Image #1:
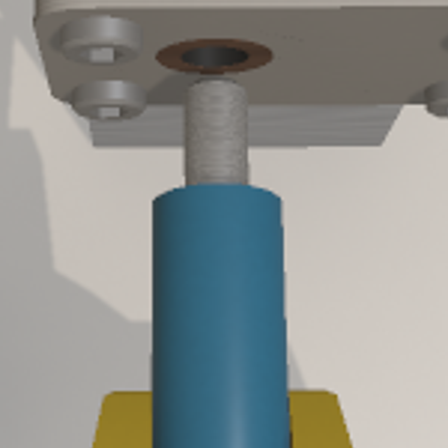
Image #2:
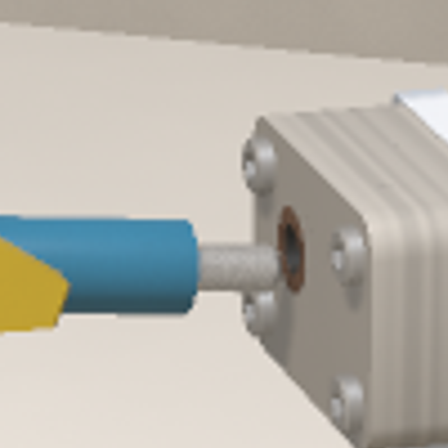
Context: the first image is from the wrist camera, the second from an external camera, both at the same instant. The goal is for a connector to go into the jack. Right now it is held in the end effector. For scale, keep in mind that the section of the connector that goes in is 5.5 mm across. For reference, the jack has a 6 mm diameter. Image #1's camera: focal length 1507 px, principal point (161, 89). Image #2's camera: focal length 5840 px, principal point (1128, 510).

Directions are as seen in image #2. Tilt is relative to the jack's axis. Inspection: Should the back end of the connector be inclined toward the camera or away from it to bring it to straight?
The back end should be inclined 2.0° away from the camera.
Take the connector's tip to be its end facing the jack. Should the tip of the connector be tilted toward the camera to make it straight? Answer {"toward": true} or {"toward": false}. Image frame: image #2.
{"toward": true}
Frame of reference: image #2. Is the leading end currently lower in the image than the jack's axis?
Yes
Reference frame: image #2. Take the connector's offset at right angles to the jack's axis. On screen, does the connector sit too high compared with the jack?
No
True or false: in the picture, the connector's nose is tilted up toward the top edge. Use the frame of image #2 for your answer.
False
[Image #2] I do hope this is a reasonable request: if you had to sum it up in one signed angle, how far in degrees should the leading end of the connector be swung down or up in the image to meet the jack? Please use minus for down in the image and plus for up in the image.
+6.1°
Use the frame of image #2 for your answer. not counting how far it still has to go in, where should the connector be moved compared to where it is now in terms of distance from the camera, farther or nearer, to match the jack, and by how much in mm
nearer, 0.6 mm
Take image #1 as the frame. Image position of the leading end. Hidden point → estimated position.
(215, 84)
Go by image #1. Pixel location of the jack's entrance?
(214, 56)
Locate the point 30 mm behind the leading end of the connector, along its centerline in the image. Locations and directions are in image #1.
(220, 431)
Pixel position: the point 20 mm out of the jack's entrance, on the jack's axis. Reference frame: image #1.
(218, 287)
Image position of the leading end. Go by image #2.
(276, 269)
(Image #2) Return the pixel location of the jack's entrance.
(291, 250)
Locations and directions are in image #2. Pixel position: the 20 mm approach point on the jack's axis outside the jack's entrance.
(123, 266)
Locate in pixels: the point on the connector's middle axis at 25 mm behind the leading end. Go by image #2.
(65, 265)
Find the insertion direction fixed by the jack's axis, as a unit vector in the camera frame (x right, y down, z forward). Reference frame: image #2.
[0.90, -0.11, 0.42]
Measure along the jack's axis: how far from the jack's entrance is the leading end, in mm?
1.9 mm
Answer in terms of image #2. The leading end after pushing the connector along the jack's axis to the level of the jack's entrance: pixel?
(292, 267)
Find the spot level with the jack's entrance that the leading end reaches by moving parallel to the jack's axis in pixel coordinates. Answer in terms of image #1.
(214, 63)
